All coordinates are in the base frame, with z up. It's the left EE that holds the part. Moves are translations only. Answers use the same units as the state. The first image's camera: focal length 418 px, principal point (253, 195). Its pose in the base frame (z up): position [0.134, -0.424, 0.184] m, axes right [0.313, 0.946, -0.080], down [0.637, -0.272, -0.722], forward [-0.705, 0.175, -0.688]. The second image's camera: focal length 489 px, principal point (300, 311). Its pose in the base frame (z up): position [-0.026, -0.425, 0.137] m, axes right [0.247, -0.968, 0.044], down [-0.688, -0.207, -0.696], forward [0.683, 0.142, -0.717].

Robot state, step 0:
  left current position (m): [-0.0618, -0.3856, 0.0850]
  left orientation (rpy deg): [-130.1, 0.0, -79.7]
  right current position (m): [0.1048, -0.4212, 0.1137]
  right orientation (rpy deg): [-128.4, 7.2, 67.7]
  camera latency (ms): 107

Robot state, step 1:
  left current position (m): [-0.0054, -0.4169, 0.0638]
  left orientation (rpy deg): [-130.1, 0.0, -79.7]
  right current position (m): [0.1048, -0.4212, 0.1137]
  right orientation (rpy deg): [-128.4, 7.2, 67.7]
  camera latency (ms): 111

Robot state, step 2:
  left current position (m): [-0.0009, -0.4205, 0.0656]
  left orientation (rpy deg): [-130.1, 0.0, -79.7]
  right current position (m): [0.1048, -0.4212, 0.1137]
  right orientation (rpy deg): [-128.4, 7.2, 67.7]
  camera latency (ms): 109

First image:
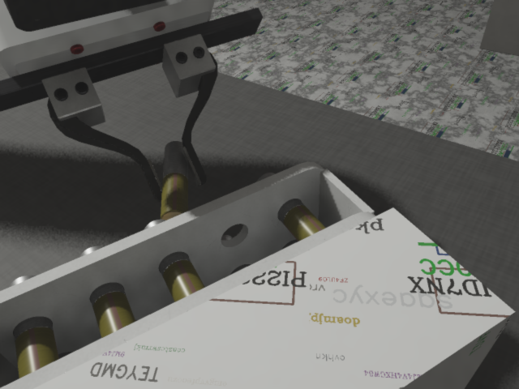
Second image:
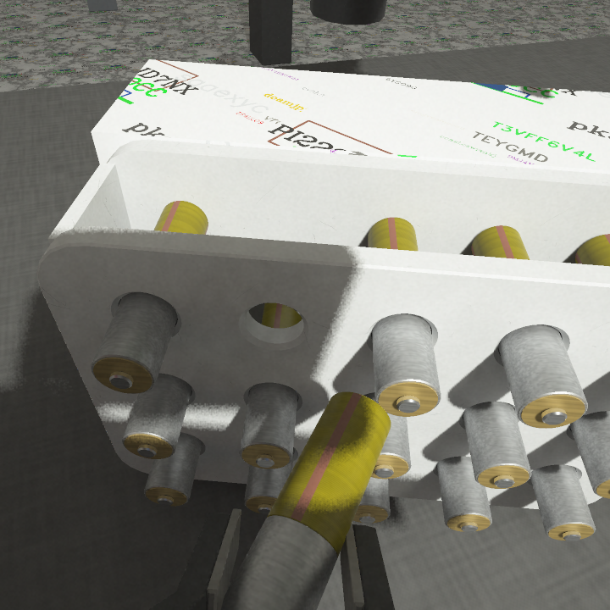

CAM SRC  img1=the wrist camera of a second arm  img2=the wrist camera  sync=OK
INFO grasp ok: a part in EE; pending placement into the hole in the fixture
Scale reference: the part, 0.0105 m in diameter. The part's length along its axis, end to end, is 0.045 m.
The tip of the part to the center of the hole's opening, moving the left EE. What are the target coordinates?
[0.0117, -0.4023, 0.0669]

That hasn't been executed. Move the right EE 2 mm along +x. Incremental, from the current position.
[0.0020, 0.0000, 0.0000]
